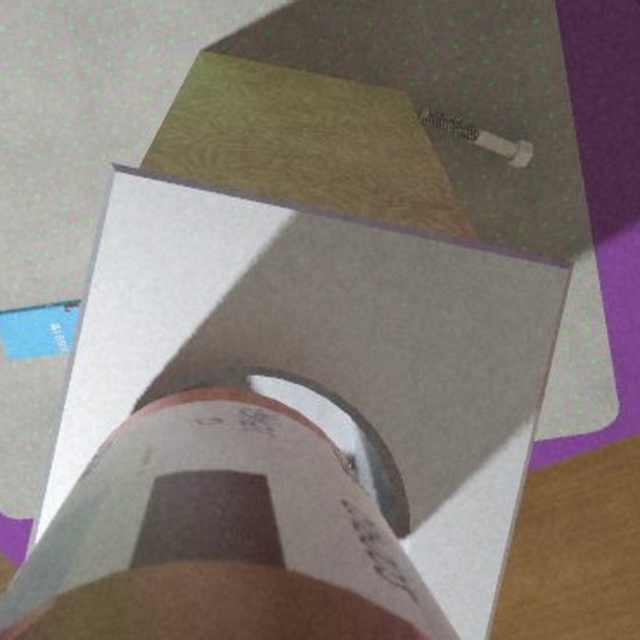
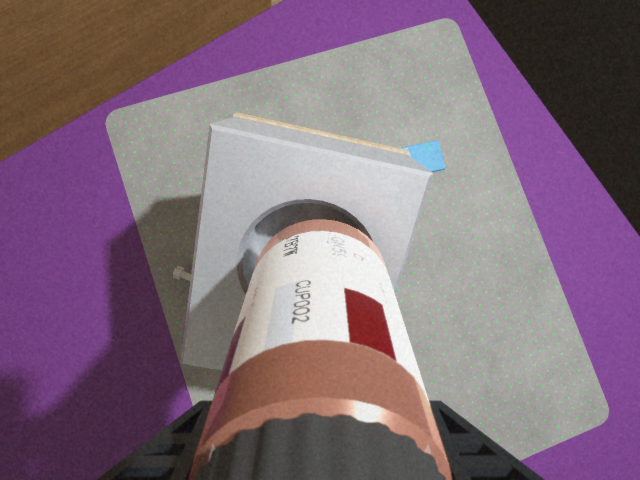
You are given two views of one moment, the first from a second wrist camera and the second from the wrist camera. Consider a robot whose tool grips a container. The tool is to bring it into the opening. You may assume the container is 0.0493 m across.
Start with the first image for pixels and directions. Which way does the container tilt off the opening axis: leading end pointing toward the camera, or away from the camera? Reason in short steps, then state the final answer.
If it were straight, the container would be seen about 25° from end-on
It's seen about 21° from end-on
Its tail end leans 25 - 21 = 4° toward the camera, so its leading end points away from the camera
Answer: Away
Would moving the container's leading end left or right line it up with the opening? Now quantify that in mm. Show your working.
Leading end at (219, 536), opening at (248, 524)
Gap along the axis ≈ 7.3 mm
Pushed straight in, it lands at (219, 517)
Its miss has a component of 29.5 px left
Scale that way ≈ 5.72 px/mm
Offset = 29.5 / 5.72 = 5.2 mm
Answer: Right, 5.2 mm
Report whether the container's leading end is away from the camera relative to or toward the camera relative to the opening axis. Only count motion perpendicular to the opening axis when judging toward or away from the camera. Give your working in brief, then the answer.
The first image: leading end at (219, 536), opening at (248, 524)
The second image: leading end at (320, 278), opening at (307, 267)
Let g be the gap along the axis, d the offset away from the first image's camera, and s the offset to the right in the first image
s ≈ -5.2 mm
In the first image it looks 1.5 mm out along the axis: 0.41 g + 0.91 d + 0.04 s = 1.5
In the second image it looks 3.7 mm out along the axis: 0.41 g - 0.91 d + 0.12 s = 3.7
Solving: g = 7.4 mm, d = -1.4 mm
Answer: Toward
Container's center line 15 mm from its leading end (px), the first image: (219, 577)
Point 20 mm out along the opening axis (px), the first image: (254, 585)
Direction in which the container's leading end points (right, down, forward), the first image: [0.06, 0.06, 1.00]
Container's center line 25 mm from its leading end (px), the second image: (320, 316)
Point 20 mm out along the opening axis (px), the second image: (305, 291)
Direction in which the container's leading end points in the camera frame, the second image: [0.00, -0.39, 0.92]
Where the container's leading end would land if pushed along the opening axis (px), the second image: (320, 270)
